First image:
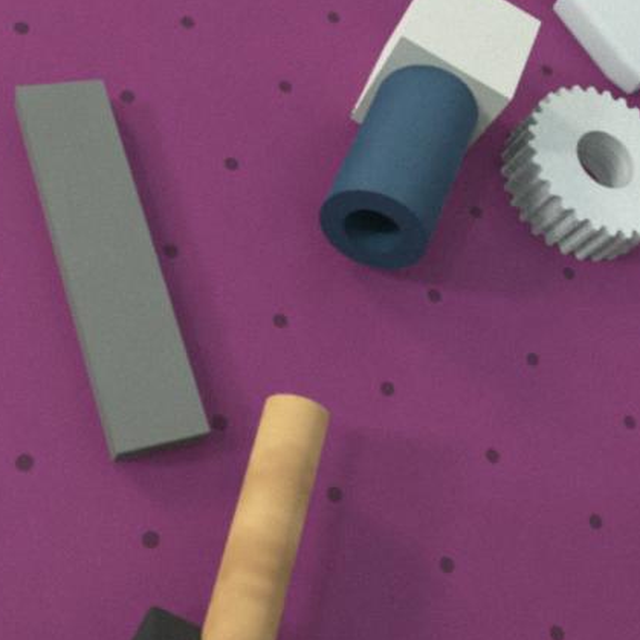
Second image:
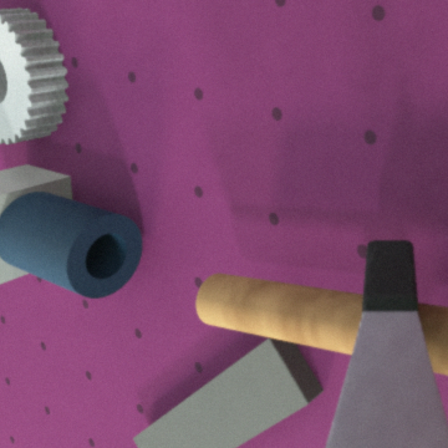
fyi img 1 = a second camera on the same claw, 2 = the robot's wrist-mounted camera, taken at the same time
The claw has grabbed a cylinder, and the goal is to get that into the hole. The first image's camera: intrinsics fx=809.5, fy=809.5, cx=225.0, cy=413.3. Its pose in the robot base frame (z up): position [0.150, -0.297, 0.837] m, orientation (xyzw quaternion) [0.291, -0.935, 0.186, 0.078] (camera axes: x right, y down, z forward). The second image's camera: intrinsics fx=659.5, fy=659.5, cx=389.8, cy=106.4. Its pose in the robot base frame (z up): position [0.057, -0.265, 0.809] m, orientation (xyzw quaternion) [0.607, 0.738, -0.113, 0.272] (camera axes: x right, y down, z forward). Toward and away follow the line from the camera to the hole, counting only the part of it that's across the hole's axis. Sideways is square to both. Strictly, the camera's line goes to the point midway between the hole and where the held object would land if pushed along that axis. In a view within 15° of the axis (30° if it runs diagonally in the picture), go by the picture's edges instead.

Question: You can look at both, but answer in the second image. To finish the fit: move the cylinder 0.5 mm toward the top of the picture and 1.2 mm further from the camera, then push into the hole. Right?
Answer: Not yet. Swing the cylinder's rear end 7° toward the bottom of the picture and 5° further from the camera, pivoting on its tip. Then make that move, and guide it straight in.
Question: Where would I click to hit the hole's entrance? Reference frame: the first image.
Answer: x=372, y=231
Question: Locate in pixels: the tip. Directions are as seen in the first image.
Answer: x=297, y=409
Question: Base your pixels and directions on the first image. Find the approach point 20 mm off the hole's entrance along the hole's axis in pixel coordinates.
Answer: x=333, y=319
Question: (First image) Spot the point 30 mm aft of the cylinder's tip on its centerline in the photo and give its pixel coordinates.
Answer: x=250, y=592
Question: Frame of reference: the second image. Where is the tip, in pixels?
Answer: x=215, y=298
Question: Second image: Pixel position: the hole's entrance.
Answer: x=106, y=256
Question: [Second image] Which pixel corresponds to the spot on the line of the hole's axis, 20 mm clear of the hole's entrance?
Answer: x=161, y=276
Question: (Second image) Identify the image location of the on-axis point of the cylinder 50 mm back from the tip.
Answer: x=422, y=335
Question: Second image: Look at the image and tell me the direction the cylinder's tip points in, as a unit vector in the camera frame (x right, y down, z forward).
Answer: [-0.83, 0.04, 0.55]
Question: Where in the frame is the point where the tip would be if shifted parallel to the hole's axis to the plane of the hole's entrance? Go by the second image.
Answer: x=102, y=256
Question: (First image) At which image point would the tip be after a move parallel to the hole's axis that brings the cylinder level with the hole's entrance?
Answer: x=376, y=228
